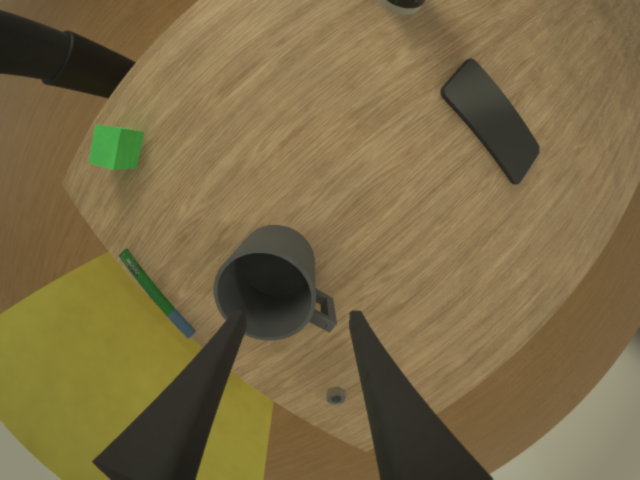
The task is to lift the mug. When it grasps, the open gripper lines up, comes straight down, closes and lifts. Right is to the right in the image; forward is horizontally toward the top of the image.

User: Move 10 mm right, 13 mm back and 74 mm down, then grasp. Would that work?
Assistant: Yes

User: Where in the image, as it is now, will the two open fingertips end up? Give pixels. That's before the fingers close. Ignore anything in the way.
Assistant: (277, 286) and (348, 285)

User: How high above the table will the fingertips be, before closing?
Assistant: 63 mm
